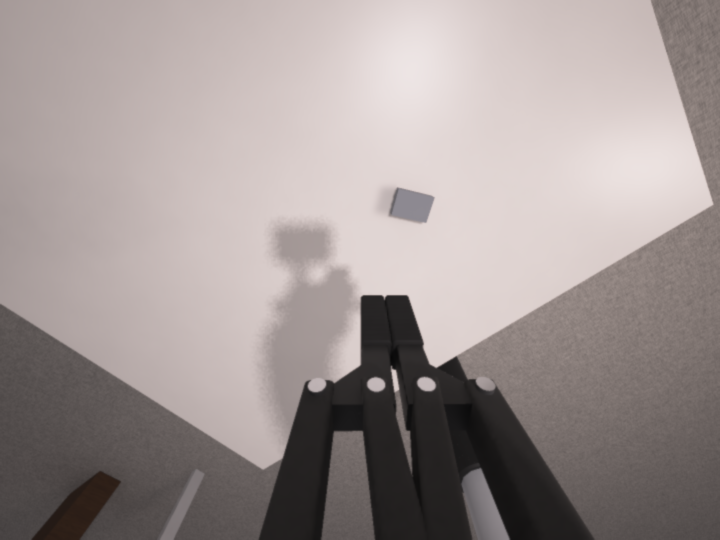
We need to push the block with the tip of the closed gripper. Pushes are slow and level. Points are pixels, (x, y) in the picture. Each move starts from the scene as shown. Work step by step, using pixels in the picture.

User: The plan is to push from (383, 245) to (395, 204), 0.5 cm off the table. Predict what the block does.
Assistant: Center of mass: (411, 205)
Looking along the push, its line passes 1.6 cm left of the center of mass.
Pushing on the left turns it clockwise.
Answer: It slides, and turns clockwise by about 35° (seen from above).

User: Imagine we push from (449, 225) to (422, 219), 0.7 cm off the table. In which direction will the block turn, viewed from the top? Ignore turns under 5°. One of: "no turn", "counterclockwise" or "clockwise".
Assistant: Center of mass: (411, 205)
Looking along the push, its line passes 1.1 cm left of the center of mass.
Pushing on the left turns it clockwise.
Answer: clockwise
